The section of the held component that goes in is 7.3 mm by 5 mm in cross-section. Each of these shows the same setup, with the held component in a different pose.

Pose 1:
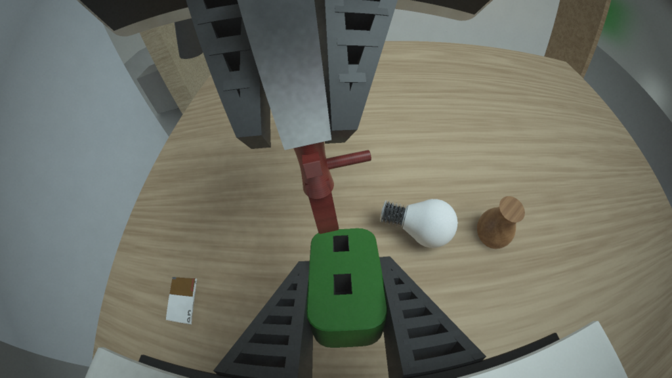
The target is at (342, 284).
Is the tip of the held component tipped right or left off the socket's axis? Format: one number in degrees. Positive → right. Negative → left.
6

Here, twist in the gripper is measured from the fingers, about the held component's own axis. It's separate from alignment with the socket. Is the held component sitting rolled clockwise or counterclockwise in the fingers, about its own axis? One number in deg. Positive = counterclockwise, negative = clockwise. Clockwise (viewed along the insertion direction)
0

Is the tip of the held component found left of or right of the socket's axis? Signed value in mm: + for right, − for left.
-2.7

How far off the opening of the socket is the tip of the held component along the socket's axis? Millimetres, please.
27.9 mm

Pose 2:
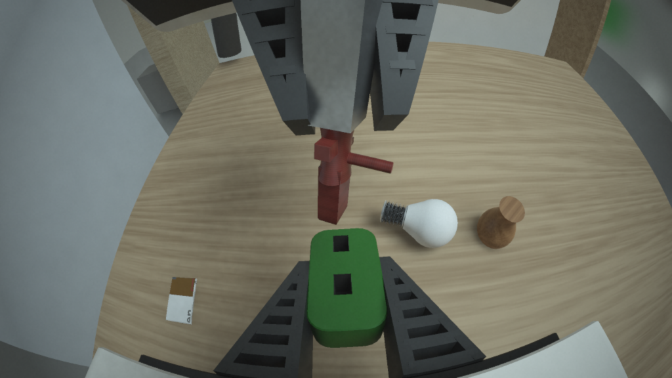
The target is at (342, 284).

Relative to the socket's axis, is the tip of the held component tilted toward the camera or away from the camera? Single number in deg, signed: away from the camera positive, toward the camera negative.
-1

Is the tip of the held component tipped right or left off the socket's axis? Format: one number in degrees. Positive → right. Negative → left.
-6

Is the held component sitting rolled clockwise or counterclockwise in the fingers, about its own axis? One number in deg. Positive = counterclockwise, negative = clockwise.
-22

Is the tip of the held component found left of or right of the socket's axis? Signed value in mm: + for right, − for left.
-1.2

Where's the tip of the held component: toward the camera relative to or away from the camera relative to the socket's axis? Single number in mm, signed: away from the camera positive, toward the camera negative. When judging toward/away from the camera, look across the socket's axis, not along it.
1.3

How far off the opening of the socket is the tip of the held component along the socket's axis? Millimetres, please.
29.5 mm

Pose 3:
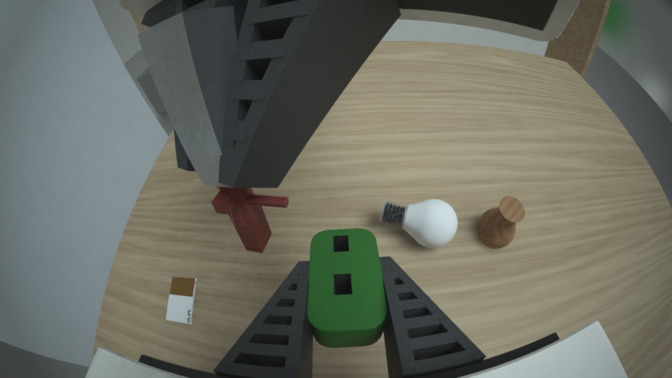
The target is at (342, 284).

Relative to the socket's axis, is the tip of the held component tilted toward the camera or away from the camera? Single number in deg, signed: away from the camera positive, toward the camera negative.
2

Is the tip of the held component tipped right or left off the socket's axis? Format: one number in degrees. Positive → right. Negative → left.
3

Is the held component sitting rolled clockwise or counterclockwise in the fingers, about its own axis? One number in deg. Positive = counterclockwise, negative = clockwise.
15

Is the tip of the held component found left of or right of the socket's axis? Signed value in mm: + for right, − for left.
-21.4

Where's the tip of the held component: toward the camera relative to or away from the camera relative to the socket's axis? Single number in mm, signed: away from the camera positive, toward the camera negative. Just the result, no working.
6.1

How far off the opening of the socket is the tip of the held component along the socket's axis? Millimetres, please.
20.6 mm

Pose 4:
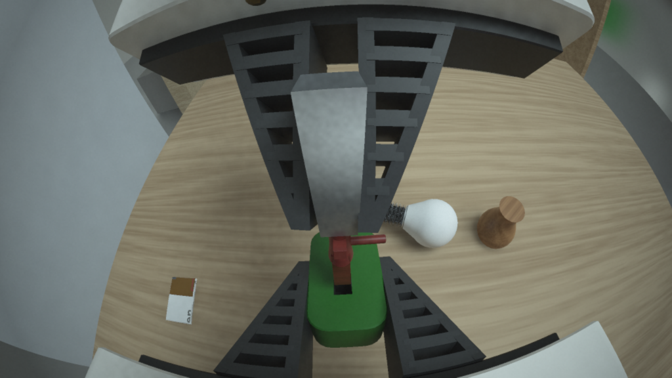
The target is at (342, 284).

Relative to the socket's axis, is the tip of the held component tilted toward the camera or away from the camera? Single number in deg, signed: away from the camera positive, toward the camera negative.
0

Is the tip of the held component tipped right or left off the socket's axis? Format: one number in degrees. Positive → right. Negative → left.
0

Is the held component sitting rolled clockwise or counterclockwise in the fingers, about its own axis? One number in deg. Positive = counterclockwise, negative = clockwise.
7

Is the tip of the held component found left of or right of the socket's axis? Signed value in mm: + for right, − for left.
0.1

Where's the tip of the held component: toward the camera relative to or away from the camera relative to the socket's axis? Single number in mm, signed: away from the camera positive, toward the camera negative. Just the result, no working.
0.0

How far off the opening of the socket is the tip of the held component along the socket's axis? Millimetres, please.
4.6 mm
